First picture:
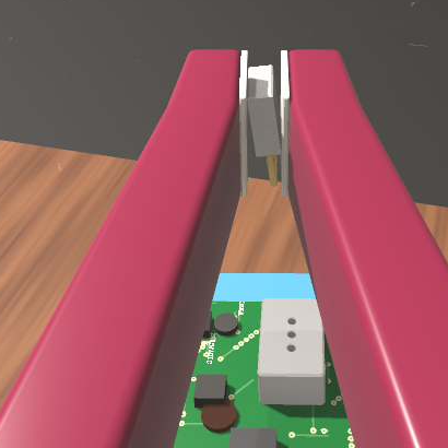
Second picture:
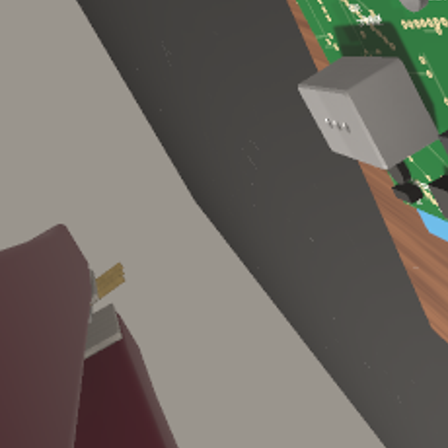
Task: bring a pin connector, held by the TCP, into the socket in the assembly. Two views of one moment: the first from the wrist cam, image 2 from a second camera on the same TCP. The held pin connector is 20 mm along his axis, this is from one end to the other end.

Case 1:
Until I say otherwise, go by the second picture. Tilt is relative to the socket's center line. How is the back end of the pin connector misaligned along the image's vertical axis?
Tilted down
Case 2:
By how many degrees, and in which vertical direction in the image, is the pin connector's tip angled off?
4° up
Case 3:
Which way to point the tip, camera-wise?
Away from the camera.
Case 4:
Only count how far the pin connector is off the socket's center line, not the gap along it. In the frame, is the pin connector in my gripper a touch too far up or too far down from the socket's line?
down
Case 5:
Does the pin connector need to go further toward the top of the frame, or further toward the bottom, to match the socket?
Further toward the top
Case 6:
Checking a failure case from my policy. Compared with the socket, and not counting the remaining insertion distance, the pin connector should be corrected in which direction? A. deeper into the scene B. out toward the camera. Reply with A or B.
B
